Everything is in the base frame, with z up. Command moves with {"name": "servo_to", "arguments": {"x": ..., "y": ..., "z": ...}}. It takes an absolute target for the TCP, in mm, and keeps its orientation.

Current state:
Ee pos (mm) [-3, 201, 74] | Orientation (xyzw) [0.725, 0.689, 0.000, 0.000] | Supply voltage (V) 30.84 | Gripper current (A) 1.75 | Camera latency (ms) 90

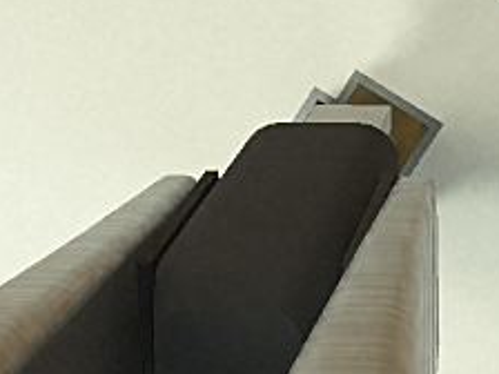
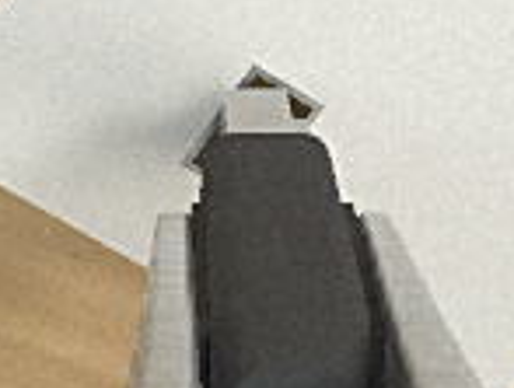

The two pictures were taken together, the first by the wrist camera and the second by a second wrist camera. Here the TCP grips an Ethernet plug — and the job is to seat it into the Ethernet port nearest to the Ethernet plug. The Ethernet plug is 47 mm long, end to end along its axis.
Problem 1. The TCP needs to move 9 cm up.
{"name": "servo_to", "arguments": {"x": -3, "y": 201, "z": 164}}
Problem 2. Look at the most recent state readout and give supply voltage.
30.84 V
